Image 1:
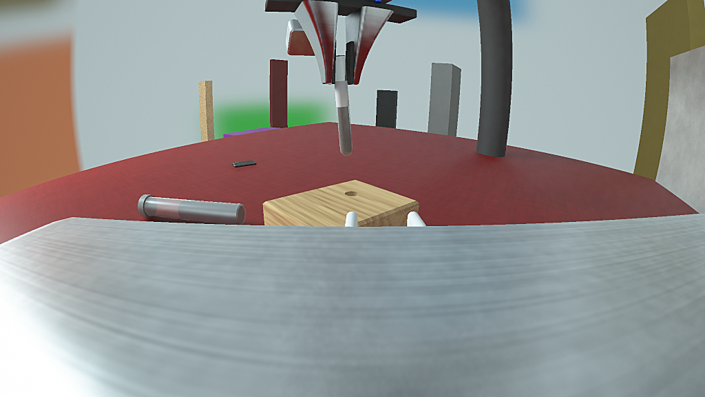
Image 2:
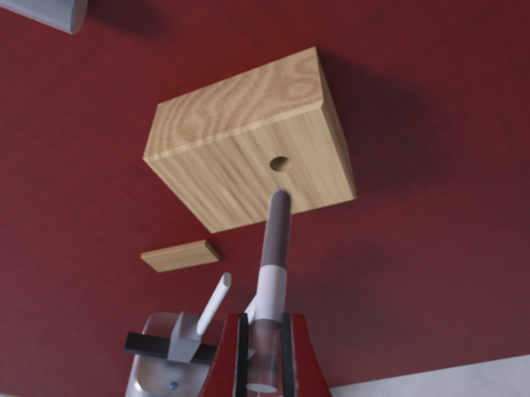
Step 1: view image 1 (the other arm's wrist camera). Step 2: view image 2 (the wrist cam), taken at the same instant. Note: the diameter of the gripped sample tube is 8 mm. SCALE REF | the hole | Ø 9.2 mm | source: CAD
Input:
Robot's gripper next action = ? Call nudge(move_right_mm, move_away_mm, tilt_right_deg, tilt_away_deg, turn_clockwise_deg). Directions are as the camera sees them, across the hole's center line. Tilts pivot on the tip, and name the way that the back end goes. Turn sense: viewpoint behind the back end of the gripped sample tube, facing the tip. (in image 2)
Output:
nudge(-0.2, 10.0, 6, 0, 0)

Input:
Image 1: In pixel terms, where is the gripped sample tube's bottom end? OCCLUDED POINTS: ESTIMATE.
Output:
(346, 155)

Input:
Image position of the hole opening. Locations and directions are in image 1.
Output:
(351, 193)

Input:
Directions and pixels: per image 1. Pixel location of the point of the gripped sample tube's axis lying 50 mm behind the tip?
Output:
(340, 77)

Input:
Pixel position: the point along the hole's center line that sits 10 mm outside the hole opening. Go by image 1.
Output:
(352, 178)

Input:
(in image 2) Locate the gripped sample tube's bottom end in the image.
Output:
(282, 190)

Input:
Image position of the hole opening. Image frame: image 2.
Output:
(280, 164)

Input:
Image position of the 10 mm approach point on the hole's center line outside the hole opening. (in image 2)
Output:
(281, 182)

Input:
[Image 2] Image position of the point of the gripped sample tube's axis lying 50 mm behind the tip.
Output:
(266, 331)

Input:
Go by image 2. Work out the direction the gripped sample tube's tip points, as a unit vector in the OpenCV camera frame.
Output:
[0.11, -0.77, 0.63]

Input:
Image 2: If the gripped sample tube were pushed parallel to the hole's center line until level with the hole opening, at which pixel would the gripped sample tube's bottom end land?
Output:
(280, 146)

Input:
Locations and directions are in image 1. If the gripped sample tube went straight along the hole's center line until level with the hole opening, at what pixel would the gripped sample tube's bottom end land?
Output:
(346, 188)

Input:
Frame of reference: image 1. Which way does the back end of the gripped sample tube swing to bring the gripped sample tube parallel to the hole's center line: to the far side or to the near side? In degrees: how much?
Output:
Far side, 2°
